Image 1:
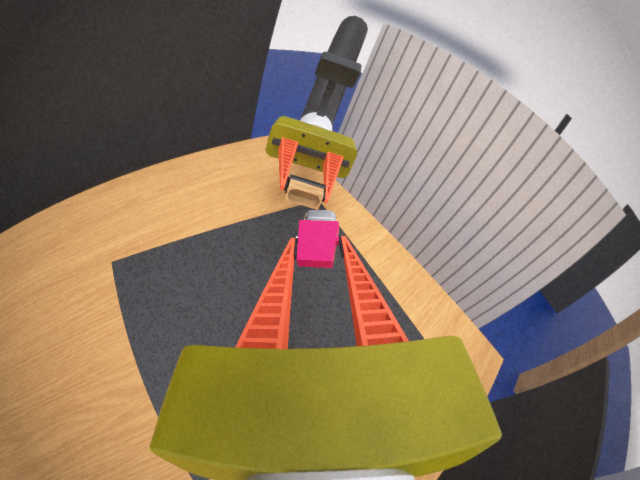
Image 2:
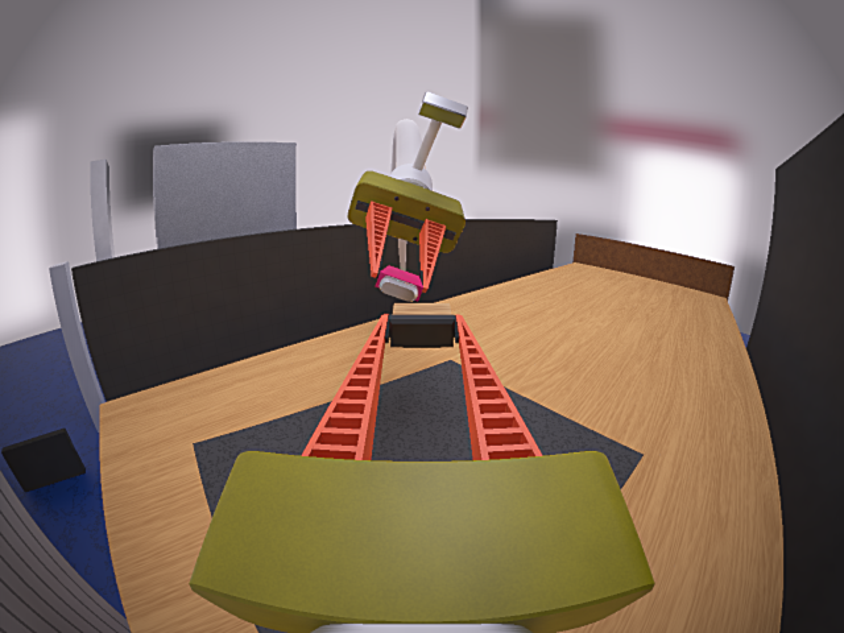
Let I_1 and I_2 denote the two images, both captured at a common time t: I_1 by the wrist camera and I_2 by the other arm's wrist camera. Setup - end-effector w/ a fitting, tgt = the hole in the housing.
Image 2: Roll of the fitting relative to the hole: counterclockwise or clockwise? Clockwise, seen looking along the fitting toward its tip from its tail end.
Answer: counterclockwise
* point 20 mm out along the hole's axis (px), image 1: [302, 209]
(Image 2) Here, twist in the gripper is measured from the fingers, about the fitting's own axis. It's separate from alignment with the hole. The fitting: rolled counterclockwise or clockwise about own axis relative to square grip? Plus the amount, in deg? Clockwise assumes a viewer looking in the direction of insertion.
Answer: 1.2° counterclockwise
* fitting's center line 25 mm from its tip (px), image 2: [400, 283]
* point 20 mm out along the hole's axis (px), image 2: [422, 299]
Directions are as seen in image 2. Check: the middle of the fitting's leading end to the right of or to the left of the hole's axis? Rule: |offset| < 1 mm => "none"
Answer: left
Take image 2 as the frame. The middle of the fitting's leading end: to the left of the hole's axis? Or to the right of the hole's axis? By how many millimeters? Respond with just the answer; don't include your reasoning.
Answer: 16.7 mm left
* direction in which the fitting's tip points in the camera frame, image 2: [0.00, 0.31, -0.95]
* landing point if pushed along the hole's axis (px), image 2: [395, 308]
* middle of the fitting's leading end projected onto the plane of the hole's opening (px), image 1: [321, 199]
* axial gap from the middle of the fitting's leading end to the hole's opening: 24.3 mm
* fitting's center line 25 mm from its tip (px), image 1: [318, 234]
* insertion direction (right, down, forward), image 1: [0.02, -0.63, 0.78]
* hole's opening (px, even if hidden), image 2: [422, 314]
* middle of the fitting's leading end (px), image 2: [398, 291]
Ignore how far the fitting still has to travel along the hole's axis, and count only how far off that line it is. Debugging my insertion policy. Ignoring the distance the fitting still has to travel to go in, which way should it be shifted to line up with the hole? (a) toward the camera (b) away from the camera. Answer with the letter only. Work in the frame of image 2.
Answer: b
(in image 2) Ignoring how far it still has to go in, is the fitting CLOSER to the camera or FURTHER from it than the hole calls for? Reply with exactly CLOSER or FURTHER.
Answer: CLOSER
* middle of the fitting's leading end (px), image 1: [320, 213]
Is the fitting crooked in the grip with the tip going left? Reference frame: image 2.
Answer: yes
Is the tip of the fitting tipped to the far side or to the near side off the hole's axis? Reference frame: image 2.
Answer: near side
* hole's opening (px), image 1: [303, 198]
